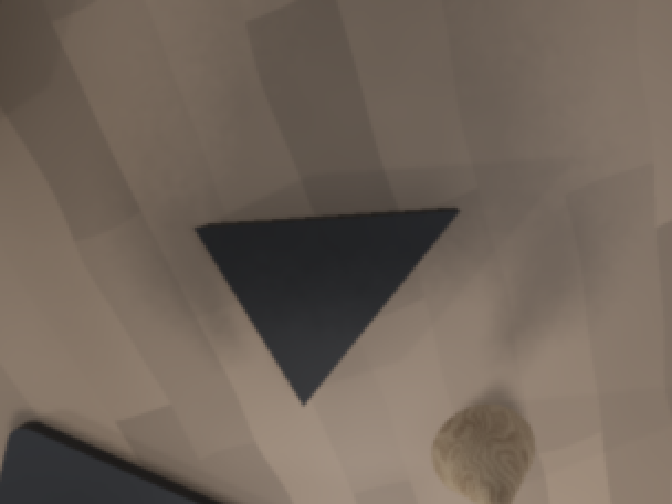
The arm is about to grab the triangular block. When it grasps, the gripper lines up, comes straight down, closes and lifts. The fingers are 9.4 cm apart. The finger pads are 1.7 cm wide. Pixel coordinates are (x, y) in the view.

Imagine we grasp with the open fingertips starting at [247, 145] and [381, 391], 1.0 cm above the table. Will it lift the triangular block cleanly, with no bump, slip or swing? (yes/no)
yes
